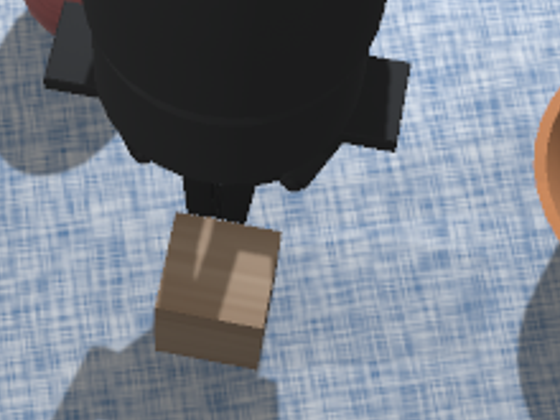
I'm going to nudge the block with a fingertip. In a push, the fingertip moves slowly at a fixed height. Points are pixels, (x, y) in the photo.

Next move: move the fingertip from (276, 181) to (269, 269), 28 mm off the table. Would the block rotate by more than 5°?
Yes.
